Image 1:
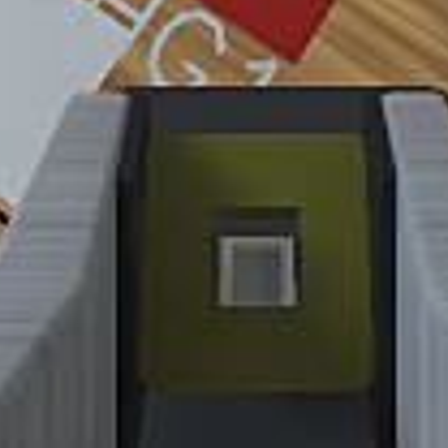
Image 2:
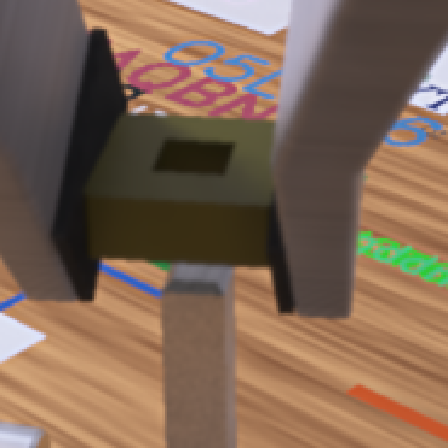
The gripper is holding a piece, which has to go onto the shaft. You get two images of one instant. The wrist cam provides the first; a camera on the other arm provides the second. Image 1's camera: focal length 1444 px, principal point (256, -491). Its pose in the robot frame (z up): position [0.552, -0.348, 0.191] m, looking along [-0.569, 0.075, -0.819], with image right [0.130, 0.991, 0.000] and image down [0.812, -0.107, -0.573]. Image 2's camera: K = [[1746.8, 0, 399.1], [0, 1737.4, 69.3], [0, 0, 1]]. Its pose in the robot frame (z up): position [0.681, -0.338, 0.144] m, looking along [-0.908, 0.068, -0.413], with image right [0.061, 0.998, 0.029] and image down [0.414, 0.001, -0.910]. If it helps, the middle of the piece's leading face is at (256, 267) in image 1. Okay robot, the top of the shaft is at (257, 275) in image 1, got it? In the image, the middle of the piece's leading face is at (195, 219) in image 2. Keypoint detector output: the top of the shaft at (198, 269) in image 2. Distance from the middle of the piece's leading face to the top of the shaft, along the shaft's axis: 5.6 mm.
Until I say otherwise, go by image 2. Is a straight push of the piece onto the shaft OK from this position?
Yes. It's lined up and straight, so slide it straight on.
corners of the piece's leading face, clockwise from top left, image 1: (153, 151), (359, 151), (368, 392), (144, 392)
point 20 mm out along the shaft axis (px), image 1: (257, 236)
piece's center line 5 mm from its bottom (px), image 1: (256, 257)
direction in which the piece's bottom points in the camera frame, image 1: [0.00, 0.58, 0.82]
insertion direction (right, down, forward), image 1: [0.00, 0.57, 0.82]
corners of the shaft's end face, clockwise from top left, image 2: (180, 256), (223, 259), (216, 282), (171, 279)
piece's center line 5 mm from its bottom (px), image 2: (194, 172)
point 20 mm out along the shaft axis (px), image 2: (193, 81)
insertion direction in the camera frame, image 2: [-0.03, 0.91, 0.41]
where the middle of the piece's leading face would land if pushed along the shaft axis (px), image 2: (196, 269)
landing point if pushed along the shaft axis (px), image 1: (256, 276)
